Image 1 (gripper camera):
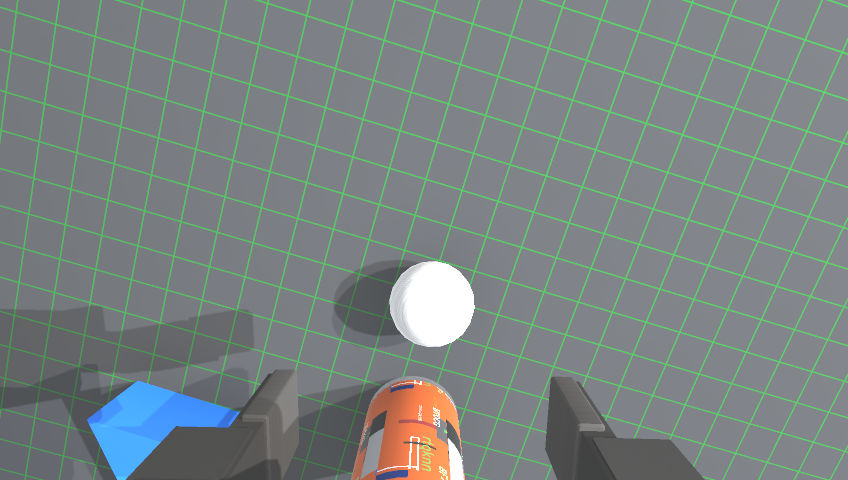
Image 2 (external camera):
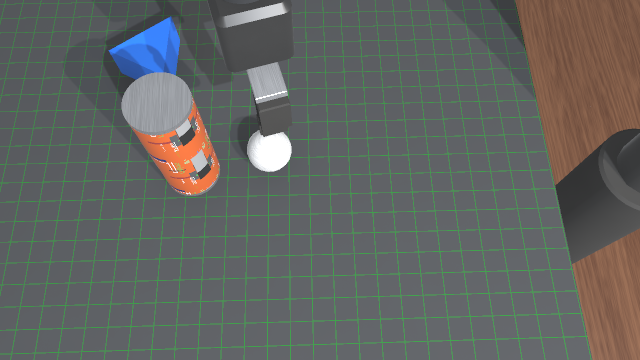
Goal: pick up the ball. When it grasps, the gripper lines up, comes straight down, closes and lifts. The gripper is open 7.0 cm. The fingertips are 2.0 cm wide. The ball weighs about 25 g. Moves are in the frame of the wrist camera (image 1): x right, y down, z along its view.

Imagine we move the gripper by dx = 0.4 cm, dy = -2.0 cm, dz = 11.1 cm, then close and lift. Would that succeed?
Yes.
